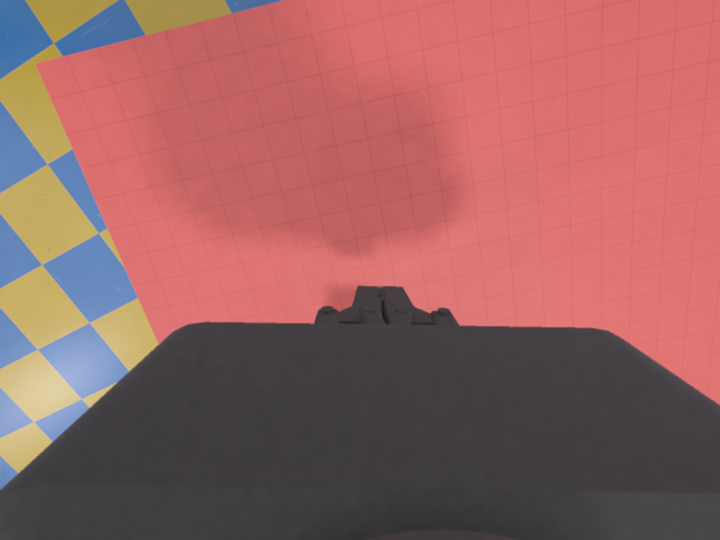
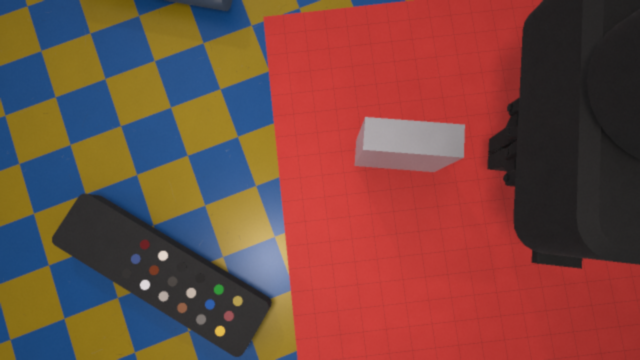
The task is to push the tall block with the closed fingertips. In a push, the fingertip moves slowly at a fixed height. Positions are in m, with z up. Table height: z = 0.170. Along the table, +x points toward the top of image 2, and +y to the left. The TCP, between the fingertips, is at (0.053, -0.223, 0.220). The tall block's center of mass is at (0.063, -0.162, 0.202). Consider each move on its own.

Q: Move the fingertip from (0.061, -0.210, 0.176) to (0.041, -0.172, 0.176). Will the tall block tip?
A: No.

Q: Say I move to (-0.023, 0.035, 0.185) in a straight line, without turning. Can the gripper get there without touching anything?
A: No.

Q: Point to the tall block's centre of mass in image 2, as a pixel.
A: (403, 147)

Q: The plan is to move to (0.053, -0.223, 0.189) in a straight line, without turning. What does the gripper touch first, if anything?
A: Nothing

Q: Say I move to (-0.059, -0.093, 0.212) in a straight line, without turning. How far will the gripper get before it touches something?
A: All the way

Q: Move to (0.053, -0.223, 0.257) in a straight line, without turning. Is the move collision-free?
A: Yes
